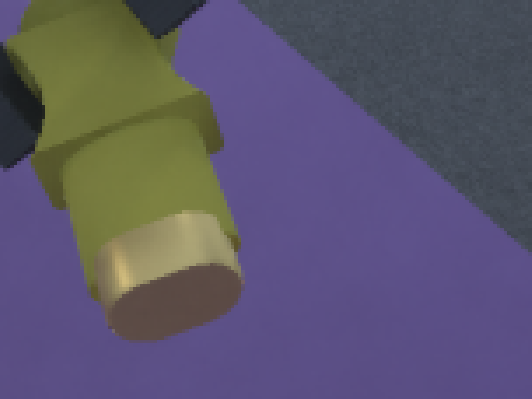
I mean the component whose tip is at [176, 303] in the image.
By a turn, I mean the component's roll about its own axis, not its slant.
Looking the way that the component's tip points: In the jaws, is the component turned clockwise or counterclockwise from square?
counterclockwise
